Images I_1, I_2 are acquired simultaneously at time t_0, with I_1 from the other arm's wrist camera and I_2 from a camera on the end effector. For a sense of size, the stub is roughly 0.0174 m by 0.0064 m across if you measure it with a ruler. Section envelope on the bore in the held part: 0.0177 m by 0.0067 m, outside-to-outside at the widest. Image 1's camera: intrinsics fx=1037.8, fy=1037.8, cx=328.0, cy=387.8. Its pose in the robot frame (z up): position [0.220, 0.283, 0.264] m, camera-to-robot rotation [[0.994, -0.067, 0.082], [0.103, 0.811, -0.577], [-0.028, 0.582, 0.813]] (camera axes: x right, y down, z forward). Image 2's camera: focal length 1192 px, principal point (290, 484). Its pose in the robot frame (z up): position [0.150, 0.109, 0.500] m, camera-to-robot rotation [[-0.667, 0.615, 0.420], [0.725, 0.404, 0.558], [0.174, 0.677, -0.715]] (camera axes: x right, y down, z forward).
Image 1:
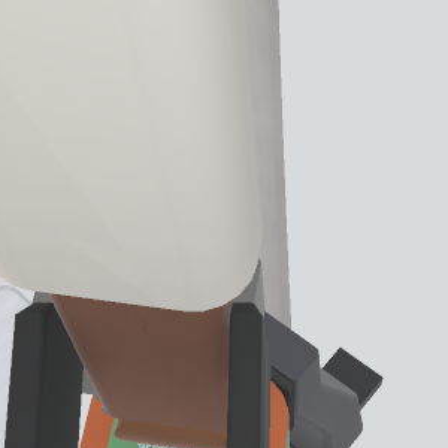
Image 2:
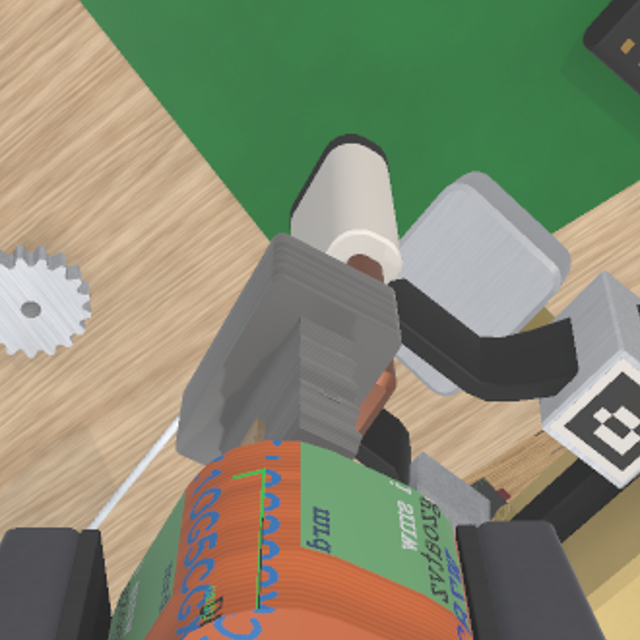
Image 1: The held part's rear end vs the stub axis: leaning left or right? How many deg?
0°

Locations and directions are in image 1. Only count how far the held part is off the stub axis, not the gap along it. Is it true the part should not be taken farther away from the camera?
Yes

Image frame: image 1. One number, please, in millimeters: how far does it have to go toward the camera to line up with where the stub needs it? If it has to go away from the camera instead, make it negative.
+17.3 mm

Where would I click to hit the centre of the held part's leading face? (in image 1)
(143, 300)

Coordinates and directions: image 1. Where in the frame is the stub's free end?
(176, 406)

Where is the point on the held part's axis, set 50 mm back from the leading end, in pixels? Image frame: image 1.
(184, 432)

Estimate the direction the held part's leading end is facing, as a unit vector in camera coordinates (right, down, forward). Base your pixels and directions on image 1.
[0.02, -0.39, -0.92]

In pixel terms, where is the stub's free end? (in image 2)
(353, 421)

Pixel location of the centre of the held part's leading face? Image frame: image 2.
(285, 345)

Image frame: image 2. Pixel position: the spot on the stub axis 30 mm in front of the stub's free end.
(361, 552)

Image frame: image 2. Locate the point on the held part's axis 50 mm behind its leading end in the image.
(281, 585)

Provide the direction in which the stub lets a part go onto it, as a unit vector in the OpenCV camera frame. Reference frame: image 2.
[0.01, -0.59, 0.81]

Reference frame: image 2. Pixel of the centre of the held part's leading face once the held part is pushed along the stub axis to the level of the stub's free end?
(286, 335)

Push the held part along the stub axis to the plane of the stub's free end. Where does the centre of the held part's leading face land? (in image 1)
(140, 290)
